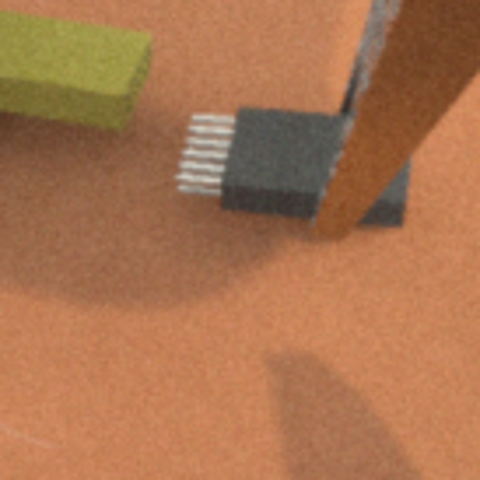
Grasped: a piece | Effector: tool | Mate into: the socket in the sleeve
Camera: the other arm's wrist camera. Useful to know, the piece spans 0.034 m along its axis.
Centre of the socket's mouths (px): (138, 81)
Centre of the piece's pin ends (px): (186, 153)
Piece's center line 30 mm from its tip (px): (382, 171)
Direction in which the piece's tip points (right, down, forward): [-0.96, -0.13, 0.24]
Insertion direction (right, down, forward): [-0.96, -0.20, 0.21]
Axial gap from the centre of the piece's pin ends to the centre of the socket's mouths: 10 mm
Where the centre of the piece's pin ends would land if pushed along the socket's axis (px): (123, 142)
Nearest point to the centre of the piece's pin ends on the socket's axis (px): (200, 91)
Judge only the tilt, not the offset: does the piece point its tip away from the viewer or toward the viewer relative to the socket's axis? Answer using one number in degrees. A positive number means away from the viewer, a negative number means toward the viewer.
1
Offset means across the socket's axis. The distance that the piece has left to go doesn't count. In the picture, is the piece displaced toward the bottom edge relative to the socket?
Yes
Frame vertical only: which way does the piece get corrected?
Toward the top
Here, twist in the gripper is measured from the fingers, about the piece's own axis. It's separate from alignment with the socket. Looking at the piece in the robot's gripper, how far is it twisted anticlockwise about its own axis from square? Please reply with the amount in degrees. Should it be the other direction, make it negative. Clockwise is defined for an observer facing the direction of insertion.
10
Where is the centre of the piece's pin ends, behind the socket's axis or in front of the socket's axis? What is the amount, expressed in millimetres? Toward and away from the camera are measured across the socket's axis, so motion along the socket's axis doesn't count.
Unclear from this view: probably between 9 mm in front and 3 mm behind. A closer look or another angle would help.
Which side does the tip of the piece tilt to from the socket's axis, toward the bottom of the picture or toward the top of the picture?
Down
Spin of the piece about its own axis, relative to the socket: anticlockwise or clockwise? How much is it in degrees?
Anticlockwise, 9°
